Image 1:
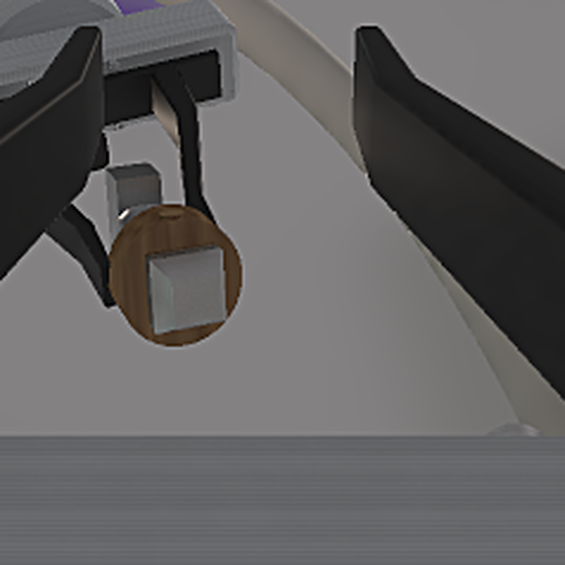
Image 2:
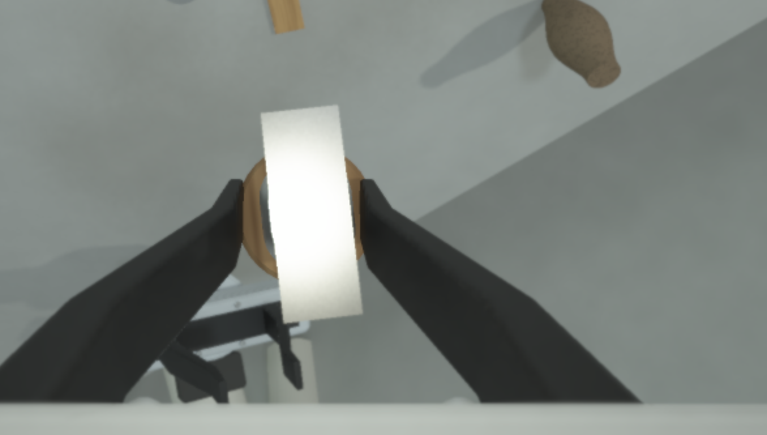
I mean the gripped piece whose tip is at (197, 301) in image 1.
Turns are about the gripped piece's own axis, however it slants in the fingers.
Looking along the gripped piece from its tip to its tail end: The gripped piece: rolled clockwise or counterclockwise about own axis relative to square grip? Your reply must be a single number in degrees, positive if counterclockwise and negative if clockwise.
-6

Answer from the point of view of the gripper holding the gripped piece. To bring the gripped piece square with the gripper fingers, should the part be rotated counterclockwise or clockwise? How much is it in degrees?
clockwise, 6°

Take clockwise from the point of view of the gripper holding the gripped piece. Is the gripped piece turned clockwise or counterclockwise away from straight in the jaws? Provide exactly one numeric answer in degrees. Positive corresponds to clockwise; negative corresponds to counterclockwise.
-6

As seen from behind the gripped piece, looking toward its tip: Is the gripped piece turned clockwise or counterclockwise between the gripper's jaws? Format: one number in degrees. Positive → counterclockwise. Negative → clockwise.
6

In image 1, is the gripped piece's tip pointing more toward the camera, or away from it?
toward
